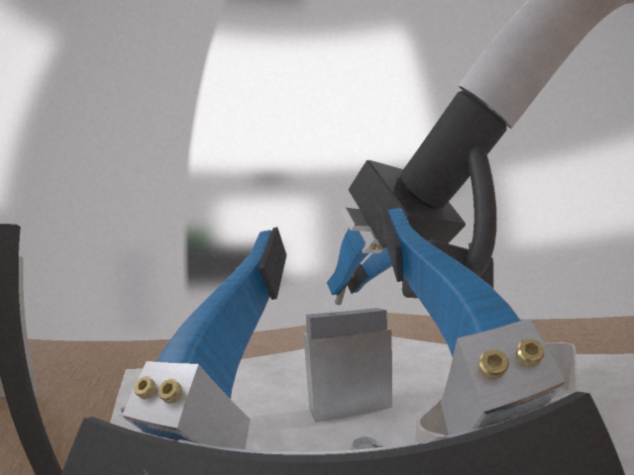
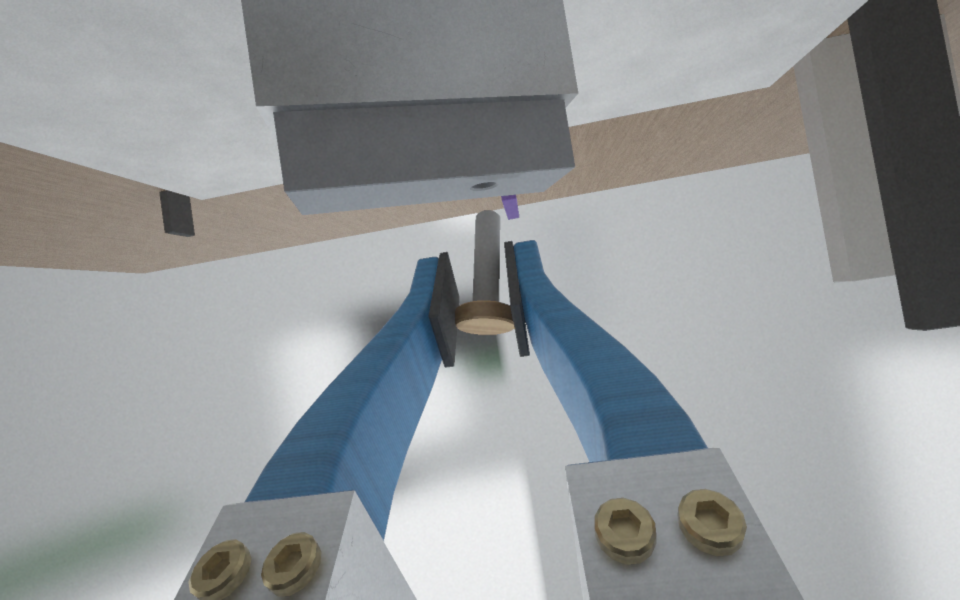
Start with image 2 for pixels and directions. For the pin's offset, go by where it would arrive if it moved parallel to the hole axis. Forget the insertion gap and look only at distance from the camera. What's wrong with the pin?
Too close to the camera.

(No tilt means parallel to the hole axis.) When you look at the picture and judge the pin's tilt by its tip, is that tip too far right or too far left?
The tip is too far right.

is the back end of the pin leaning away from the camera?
no

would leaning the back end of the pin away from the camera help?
yes

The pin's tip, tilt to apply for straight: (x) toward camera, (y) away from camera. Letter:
x
